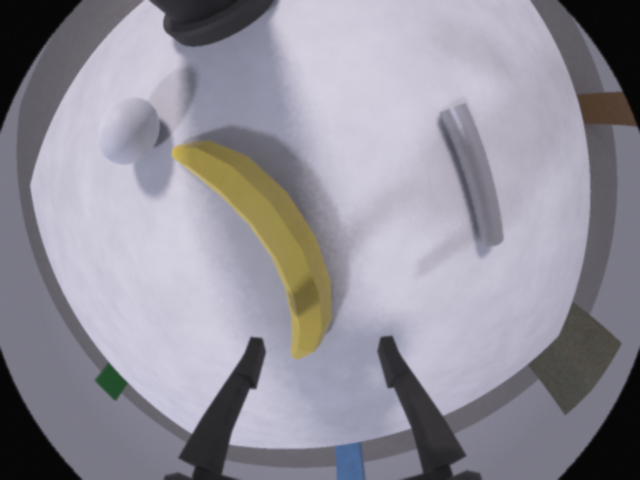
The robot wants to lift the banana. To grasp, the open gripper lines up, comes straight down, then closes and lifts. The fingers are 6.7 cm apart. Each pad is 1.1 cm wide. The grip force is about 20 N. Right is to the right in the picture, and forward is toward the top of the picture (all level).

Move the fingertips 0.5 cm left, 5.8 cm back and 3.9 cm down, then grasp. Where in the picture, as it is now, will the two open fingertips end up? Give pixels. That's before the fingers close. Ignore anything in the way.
[277, 357] and [352, 357]

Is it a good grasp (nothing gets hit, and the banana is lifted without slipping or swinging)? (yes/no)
no
